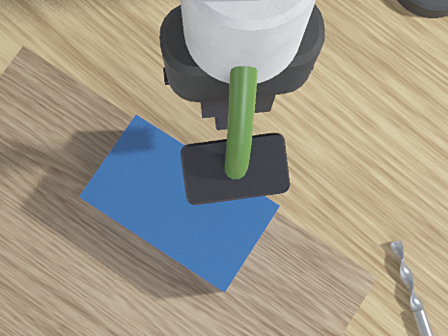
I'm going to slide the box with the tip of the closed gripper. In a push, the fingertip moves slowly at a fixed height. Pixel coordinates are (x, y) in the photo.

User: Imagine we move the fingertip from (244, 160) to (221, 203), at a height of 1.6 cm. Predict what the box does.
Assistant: It slides, and turns clockwise by about 20° (seen from above).
